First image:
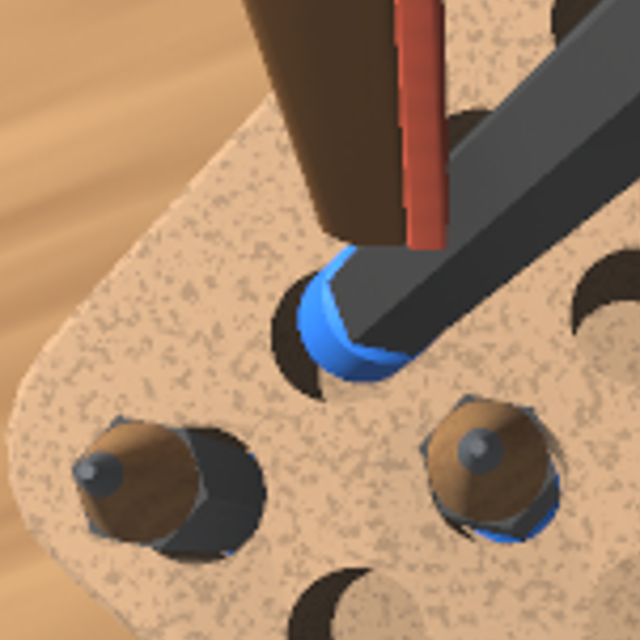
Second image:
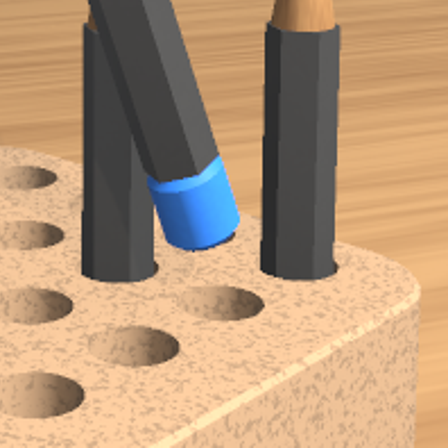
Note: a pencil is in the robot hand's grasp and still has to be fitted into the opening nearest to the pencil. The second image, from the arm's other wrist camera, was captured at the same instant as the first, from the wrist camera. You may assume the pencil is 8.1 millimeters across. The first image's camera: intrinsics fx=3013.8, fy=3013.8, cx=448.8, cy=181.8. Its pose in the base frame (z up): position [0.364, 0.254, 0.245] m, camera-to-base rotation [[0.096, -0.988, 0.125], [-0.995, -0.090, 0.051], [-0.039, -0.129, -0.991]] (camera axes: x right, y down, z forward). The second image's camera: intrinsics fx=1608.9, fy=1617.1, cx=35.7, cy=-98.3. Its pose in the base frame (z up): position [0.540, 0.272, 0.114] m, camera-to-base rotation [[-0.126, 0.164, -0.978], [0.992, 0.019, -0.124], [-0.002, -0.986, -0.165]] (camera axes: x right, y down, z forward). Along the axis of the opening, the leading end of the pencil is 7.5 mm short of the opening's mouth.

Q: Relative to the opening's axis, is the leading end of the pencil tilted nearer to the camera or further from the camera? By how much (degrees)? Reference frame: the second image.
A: 9° further
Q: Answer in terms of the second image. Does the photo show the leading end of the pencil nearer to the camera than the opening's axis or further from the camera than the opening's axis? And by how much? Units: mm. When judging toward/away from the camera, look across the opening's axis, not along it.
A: 0 mm
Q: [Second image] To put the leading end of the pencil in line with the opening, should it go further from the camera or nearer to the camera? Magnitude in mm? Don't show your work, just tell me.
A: 0 mm
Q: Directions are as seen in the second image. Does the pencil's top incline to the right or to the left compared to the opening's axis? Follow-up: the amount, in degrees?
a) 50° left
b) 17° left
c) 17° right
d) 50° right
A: b
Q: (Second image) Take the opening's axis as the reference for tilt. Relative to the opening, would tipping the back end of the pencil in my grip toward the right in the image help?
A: Yes
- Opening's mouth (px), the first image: (339, 335)
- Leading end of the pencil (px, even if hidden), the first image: (356, 324)
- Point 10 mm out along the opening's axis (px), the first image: (327, 322)
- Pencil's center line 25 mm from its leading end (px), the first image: (460, 232)
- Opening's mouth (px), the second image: (220, 302)
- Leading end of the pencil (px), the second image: (204, 235)
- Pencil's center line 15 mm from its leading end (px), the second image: (164, 109)
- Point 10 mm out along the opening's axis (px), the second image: (221, 211)
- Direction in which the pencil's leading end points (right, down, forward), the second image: [0.31, 0.91, 0.28]
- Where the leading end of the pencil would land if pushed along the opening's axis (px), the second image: (203, 302)
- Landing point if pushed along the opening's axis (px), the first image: (364, 333)
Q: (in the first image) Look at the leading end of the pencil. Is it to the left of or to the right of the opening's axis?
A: Right
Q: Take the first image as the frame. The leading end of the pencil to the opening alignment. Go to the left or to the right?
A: Left
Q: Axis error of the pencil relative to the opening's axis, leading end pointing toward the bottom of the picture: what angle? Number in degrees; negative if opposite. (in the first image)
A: 8
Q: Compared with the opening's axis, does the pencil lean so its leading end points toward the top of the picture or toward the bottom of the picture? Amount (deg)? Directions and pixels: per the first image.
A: 8° down
